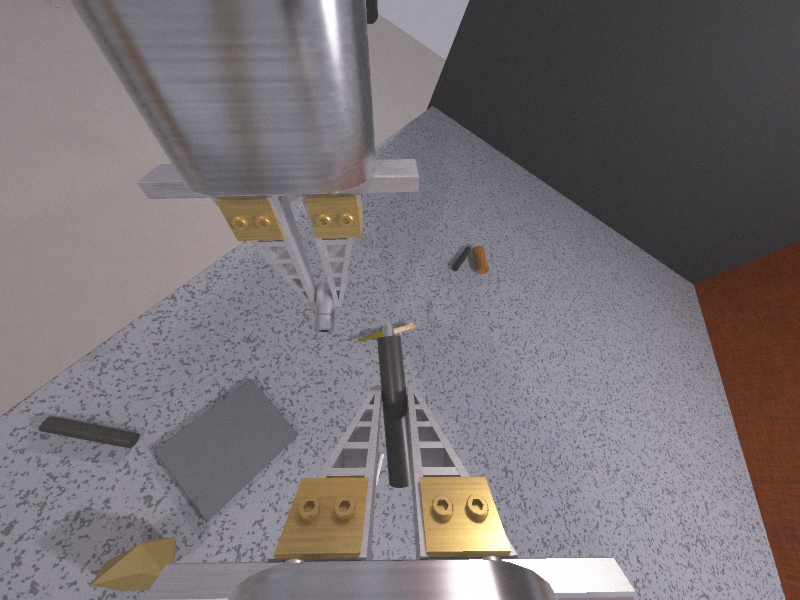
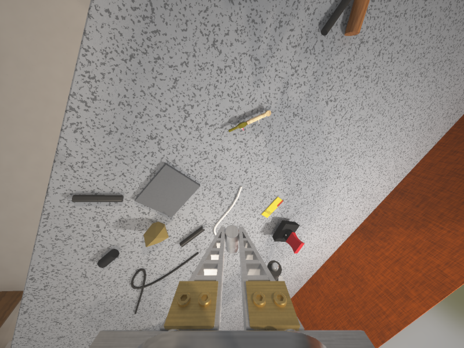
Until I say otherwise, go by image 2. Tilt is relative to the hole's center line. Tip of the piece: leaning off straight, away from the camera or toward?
Toward

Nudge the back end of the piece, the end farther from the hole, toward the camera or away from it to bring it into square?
Toward the camera

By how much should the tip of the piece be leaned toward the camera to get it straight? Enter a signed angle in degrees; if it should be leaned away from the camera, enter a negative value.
-5°

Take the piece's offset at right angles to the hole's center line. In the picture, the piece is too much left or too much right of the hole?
Too much right

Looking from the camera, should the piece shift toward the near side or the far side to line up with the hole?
Far side

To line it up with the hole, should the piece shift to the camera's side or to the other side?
the other side
